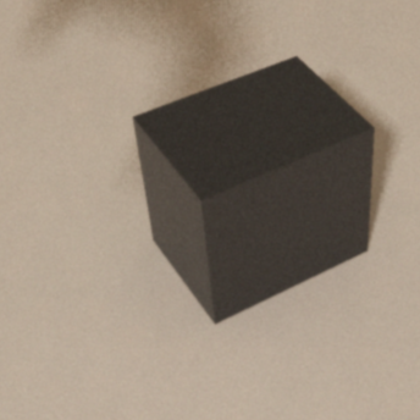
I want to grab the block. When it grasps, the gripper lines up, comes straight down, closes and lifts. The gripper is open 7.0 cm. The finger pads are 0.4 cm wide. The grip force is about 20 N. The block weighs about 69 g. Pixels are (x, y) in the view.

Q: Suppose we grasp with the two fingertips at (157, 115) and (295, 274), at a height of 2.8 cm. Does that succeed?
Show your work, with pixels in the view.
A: Way in: clear.
The fingers overlap it by 1.6 cm from their tips.
Width at the pads: 3.5 cm
Once gripped, the pads press on it head-on.
Weight: about 69 g
Center of mass: (256, 187), 1.1 cm horizontally from the middle of where it's gripped
The pads can hold that.
Answer: Yes.
